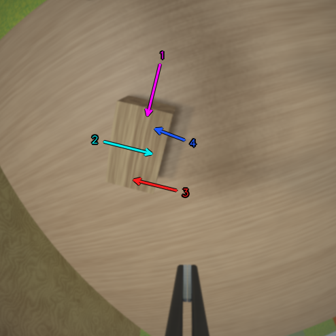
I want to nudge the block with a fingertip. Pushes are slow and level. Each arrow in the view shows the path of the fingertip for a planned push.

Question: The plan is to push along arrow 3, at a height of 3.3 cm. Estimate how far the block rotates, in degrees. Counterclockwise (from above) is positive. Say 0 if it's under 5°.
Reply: -25
